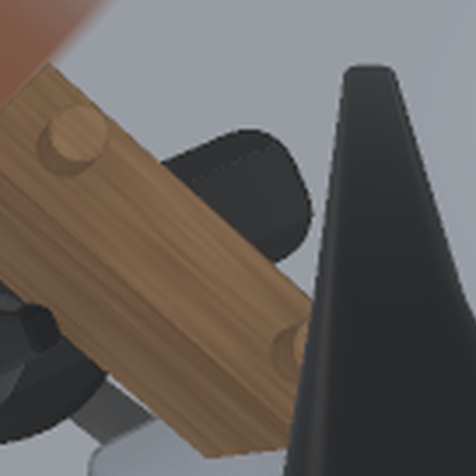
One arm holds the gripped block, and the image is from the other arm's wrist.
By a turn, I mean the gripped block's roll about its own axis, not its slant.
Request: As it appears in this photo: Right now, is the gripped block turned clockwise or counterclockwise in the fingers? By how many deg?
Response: counterclockwise, 24°

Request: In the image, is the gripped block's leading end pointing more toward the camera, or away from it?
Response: toward
